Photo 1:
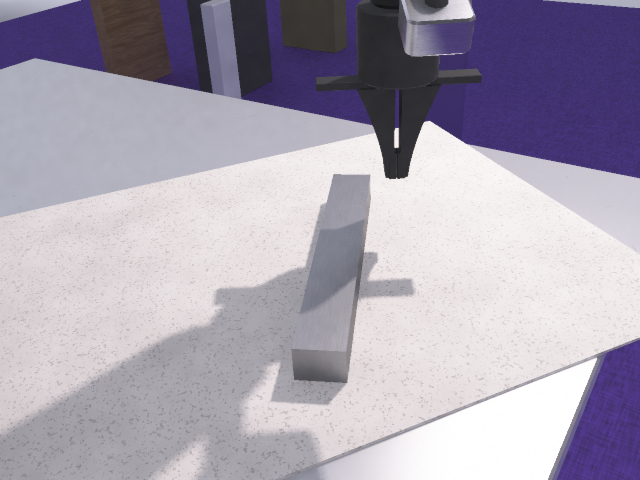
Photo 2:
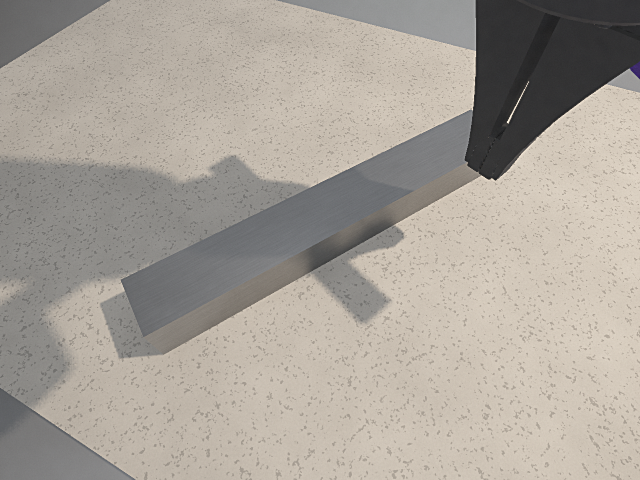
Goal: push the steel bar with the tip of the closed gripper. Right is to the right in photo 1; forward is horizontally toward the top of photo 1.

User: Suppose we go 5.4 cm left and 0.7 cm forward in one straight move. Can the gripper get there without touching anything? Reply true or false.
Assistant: true
